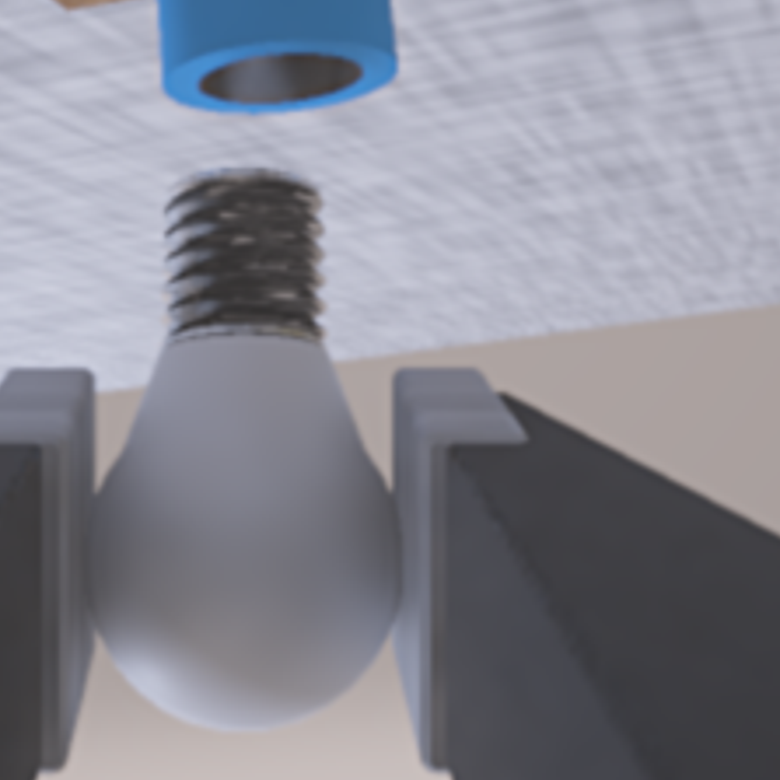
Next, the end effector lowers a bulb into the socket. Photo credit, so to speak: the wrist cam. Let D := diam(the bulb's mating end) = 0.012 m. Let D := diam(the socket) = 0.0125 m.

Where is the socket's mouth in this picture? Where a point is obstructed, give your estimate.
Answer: (280, 80)
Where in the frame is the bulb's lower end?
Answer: (244, 193)
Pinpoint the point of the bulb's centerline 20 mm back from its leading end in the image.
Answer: (244, 473)
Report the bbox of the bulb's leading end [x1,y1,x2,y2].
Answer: [165, 165, 322, 218]
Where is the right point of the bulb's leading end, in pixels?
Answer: (322, 192)
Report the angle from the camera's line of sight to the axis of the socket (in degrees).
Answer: 72.5
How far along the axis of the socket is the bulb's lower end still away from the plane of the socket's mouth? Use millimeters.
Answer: 8.2 mm
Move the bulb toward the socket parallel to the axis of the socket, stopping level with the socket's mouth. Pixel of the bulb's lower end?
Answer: (235, 86)
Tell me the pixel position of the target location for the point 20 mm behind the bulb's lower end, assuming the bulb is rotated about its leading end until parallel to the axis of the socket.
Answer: (265, 476)
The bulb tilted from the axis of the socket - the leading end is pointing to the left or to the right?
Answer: right
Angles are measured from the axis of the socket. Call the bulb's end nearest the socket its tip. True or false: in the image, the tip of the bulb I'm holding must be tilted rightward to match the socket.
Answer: False
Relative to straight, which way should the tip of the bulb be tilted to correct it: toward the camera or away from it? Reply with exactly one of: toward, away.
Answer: toward
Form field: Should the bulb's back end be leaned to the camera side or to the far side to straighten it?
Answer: The back end should be leaned 6.0° to the far side.
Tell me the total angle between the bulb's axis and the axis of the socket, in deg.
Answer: 7.3
